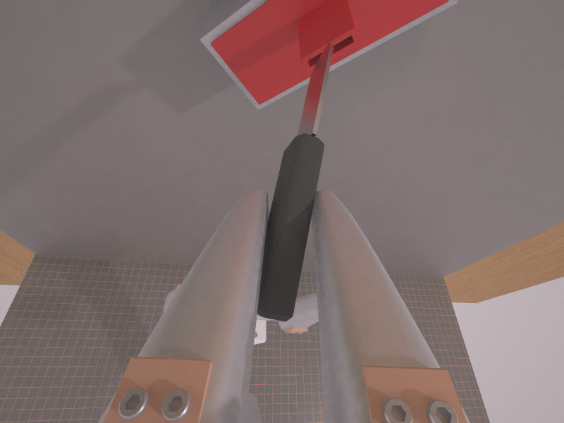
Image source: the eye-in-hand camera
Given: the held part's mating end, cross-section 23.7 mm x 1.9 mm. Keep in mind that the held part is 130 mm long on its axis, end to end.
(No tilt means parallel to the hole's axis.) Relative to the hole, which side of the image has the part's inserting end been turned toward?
Right
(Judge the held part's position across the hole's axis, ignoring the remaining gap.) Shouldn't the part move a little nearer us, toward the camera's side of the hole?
No
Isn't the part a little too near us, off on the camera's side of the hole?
Yes
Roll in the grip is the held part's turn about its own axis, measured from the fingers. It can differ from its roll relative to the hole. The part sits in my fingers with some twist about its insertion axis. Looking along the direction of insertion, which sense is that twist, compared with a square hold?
Clockwise
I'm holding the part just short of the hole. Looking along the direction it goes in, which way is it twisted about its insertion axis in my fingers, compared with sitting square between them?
Clockwise
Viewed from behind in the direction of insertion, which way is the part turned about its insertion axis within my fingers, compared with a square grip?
Clockwise
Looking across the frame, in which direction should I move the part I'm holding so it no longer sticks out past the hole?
To the right.
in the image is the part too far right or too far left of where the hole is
too far left
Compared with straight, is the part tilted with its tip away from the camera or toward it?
It's tilted with its tip toward the camera.
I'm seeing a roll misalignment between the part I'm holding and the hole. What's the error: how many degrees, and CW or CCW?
39° CCW
